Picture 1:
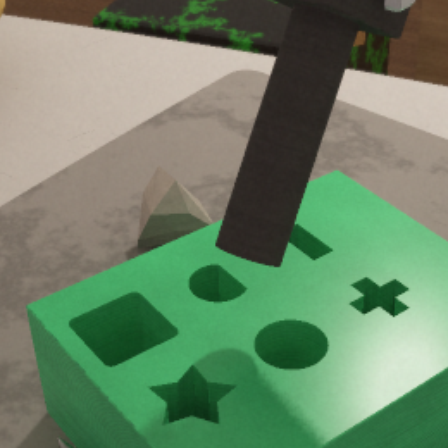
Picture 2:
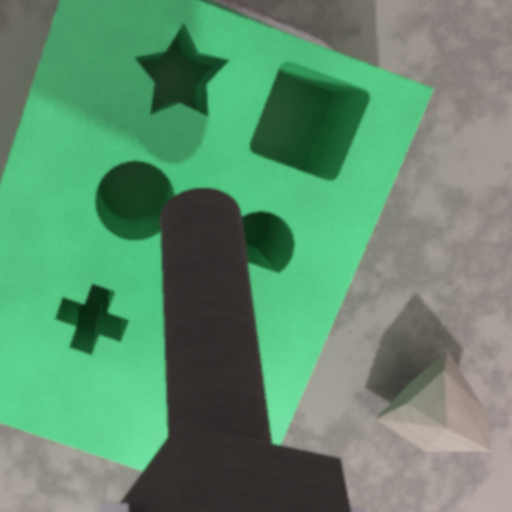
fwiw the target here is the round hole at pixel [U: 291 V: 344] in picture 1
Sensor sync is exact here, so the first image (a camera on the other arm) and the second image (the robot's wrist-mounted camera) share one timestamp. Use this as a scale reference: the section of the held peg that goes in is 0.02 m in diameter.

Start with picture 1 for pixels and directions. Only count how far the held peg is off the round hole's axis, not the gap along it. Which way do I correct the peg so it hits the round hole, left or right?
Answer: right
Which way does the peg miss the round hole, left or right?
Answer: left
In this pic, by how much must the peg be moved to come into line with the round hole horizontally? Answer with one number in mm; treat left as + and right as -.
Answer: -12.8 mm
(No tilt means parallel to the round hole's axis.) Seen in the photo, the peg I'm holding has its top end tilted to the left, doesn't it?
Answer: No
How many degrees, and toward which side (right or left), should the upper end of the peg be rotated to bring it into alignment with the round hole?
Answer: 18° to the left
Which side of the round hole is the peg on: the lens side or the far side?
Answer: the far side
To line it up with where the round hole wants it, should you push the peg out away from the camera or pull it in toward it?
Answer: Pull in
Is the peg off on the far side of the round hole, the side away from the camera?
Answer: Yes
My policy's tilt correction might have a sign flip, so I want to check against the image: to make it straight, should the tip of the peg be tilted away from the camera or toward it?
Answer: The tip should be tilted away from the camera.
